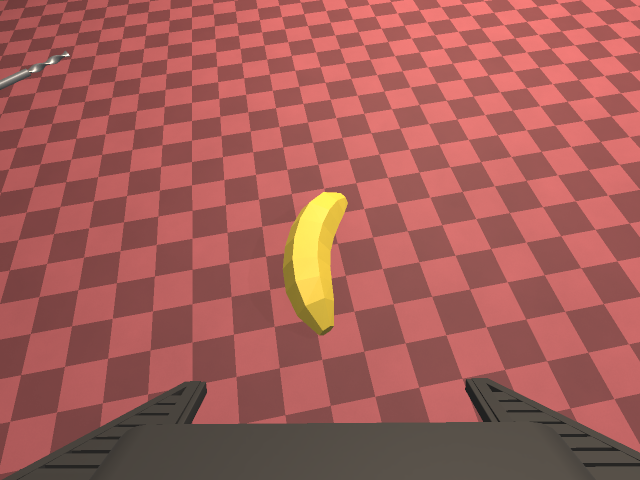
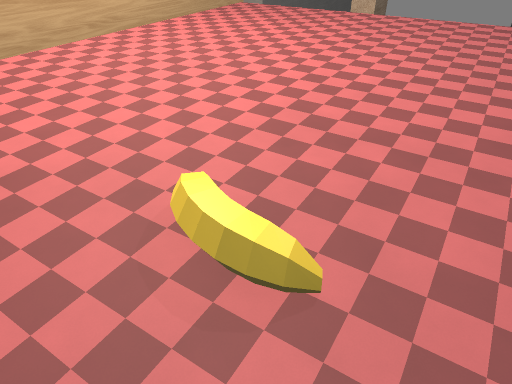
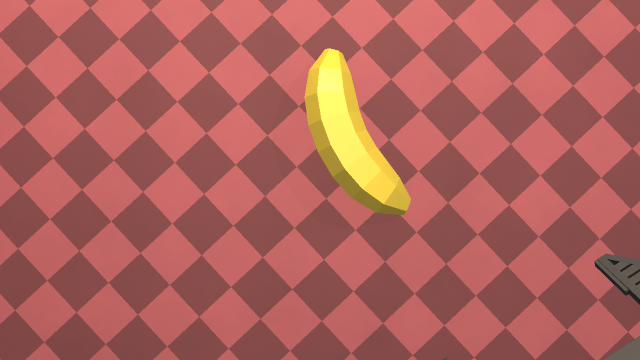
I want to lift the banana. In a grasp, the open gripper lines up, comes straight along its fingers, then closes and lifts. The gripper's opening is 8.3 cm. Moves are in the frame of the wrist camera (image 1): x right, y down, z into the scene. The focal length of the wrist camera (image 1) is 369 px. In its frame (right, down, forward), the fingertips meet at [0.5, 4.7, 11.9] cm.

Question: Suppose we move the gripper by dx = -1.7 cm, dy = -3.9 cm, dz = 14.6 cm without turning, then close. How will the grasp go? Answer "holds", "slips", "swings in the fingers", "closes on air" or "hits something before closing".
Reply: slips

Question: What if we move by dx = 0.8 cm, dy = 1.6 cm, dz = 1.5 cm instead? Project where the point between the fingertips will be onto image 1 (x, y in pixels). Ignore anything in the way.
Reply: [354, 412]

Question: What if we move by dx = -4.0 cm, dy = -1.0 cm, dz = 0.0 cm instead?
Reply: [210, 354]

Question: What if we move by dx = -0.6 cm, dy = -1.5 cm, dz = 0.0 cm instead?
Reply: [317, 339]

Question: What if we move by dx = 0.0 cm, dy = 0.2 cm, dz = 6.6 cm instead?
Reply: [329, 337]

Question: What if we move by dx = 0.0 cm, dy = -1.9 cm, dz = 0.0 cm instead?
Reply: [334, 326]

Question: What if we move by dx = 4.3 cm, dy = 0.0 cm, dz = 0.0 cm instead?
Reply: [467, 385]

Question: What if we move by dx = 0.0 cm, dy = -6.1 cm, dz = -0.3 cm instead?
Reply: [334, 194]

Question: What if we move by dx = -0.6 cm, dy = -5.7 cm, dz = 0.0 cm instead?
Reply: [317, 208]
